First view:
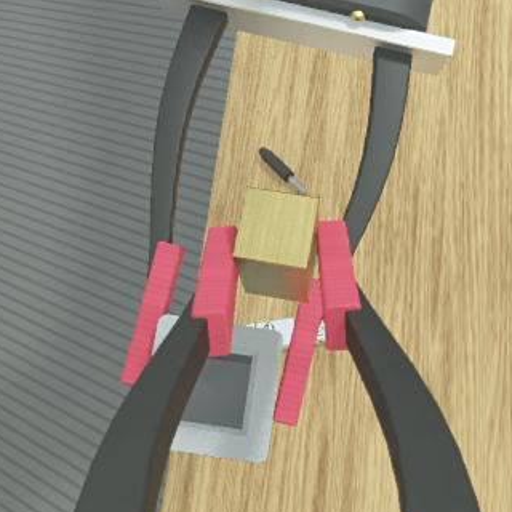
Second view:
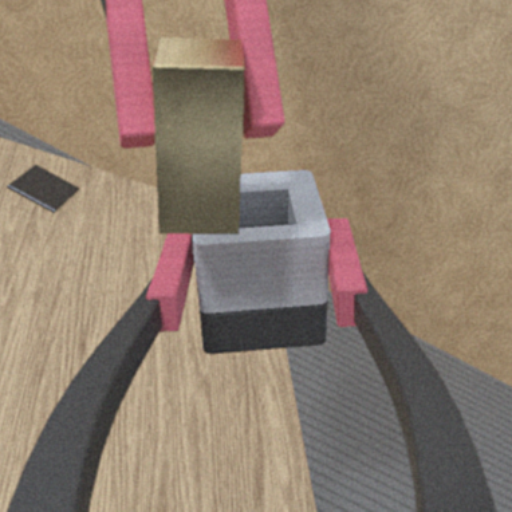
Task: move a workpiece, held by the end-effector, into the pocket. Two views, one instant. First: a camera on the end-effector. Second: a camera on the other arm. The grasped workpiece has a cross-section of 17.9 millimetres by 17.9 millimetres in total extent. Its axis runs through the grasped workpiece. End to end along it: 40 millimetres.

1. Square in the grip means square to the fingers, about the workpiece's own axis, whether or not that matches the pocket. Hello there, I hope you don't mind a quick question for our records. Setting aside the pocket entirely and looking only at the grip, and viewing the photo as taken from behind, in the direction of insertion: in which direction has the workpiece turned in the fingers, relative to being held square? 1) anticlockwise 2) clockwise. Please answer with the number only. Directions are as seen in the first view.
2

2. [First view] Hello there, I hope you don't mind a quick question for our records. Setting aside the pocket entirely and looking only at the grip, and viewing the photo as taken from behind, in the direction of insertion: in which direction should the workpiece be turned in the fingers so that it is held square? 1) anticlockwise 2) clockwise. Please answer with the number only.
1

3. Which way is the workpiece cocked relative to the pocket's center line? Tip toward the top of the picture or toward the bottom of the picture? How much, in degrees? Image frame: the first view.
down, 1°

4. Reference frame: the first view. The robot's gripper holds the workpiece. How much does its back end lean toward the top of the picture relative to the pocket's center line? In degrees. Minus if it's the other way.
1

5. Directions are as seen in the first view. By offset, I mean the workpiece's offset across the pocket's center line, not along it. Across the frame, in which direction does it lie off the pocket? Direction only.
right

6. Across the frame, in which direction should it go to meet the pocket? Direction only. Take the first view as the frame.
left

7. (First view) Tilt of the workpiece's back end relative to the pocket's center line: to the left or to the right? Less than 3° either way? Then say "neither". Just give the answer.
left

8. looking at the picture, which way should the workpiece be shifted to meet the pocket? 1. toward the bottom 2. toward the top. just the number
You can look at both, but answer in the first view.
1

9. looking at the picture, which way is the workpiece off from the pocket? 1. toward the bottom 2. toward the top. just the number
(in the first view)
2

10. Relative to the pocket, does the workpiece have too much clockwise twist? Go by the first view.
Yes.

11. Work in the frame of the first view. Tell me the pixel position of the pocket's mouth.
x=211, y=386

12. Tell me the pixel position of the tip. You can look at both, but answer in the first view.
x=282, y=267

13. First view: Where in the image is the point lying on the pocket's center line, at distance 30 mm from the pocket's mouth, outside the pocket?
x=205, y=375

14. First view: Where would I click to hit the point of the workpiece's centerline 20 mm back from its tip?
x=279, y=248

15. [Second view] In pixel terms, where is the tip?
x=200, y=213

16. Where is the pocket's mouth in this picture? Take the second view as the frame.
x=257, y=204

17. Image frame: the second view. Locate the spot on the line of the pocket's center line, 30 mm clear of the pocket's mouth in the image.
x=254, y=110

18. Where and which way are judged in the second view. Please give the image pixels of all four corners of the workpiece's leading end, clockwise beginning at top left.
x=164, y=193, x=237, y=194, x=239, y=235, x=158, y=234

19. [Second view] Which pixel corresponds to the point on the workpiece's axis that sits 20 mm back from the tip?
x=200, y=137

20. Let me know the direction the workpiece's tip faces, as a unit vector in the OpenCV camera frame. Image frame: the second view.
[-0.05, 0.86, 0.50]

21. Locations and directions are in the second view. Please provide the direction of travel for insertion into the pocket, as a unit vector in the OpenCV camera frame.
[0.01, 0.86, 0.51]

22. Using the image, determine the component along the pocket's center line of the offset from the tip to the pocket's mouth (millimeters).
19.0 mm

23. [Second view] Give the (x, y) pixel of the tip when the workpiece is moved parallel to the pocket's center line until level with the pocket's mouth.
x=205, y=277

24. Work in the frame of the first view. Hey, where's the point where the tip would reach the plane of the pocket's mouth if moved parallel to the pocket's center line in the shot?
x=280, y=282

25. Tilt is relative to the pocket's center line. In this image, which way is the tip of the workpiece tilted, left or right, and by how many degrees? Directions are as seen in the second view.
Left, 4 degrees

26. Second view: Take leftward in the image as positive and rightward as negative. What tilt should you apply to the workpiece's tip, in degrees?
-4°
